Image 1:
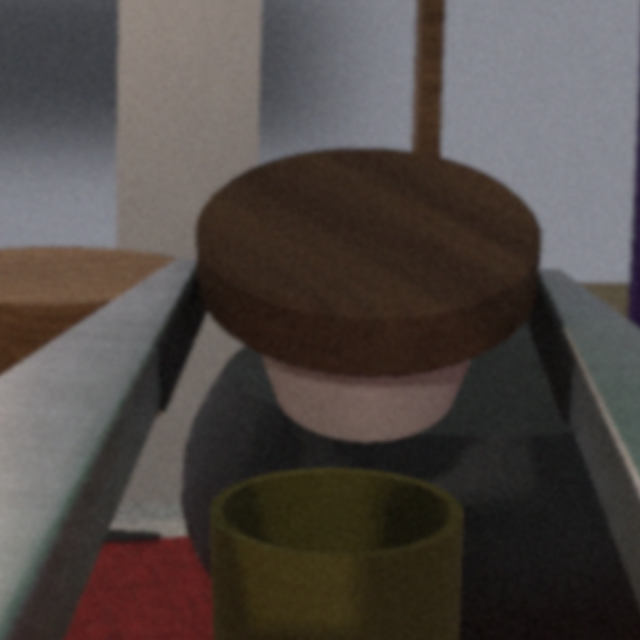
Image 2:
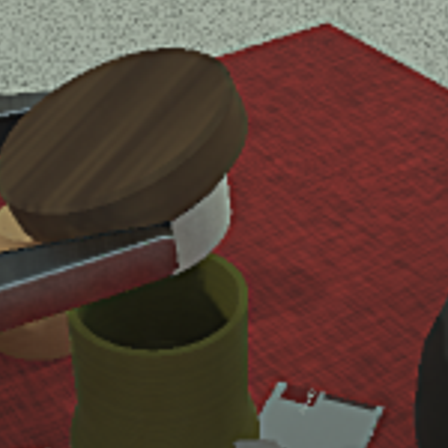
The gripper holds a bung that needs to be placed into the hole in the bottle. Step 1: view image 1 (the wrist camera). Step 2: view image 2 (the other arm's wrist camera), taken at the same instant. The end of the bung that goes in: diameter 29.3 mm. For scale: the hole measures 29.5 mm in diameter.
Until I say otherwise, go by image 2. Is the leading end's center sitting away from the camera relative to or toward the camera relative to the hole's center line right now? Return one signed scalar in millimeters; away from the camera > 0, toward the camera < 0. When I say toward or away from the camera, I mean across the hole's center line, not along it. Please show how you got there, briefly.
Image 2: leading end at [166, 232], hole at [156, 296]
Image 1: leading end at [365, 386], hole at [336, 509]
Let g be the gap along the axis, d the offset away from image 2's camera, and s the offset to the right in image 2
s ≈ 2.3 mm
In image 2 it looks 10.6 mm out along the axis: 0.78 g + 0.62 d = 10.6
In image 1 it looks 3.5 mm across the axis (right is positive): -0.99 d + 0.14 s = 3.5
Solving: g = 16.1 mm, d = -3.2 mm
So: -3.2
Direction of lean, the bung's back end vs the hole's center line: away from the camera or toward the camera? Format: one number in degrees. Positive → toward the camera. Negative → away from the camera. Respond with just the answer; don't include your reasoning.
3
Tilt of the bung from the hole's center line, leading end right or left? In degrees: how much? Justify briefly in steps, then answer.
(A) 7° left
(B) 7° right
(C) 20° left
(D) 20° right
Leading end at [166, 232]
20 mm back along its center line: [118, 141]
If it were straight, that would be at [161, 129]
The difference has a component of 43.0 px left
At about 6.29 px/mm, that's 43.0 / 6.29 = 6.8 mm
Its back end leans asin(6.8 / 20) = 20° that way, so its leading end points right
So: D
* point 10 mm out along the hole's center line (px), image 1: [337, 435]
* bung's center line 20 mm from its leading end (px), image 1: [368, 249]
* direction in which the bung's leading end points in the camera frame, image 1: [-0.06, 0.89, 0.44]
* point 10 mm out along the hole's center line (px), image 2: [154, 251]
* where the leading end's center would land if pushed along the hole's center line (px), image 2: [170, 306]
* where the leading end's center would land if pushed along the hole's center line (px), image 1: [363, 504]
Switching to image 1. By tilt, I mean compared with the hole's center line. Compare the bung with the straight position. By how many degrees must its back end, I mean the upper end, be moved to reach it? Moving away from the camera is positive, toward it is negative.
+20°
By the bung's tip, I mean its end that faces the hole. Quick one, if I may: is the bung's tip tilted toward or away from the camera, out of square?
Away
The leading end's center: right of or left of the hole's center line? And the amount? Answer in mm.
right, 3.5 mm
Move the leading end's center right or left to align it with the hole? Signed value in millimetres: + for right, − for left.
-3.5
